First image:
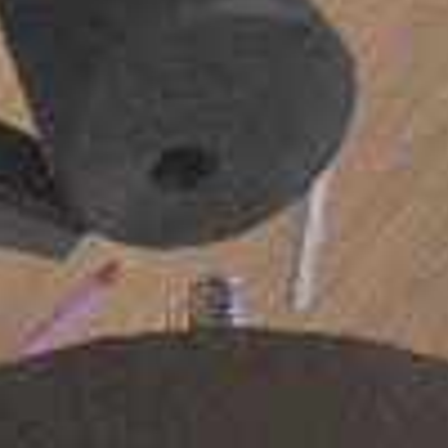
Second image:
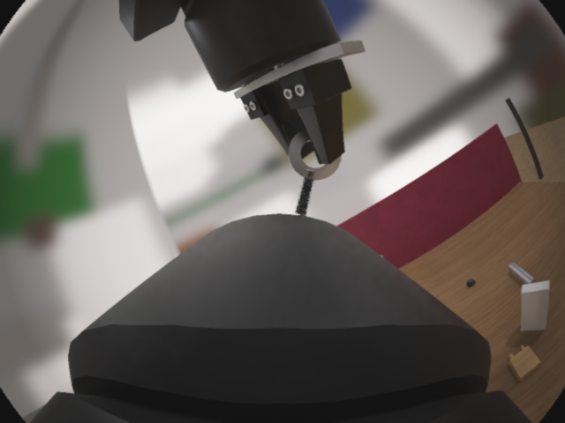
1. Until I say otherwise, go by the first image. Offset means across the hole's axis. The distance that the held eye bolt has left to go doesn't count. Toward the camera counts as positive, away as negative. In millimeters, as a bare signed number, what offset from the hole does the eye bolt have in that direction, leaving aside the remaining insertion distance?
-7
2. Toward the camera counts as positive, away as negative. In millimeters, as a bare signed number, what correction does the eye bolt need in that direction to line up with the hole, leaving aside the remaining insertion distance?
7
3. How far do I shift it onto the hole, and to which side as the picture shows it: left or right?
3 mm to the right
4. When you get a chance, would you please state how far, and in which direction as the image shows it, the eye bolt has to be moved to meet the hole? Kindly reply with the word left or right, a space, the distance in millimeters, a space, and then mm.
right 3 mm
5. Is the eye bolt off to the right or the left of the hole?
It's off to the left.
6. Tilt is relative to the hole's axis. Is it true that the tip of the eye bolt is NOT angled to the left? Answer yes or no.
yes
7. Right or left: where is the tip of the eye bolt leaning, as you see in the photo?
right
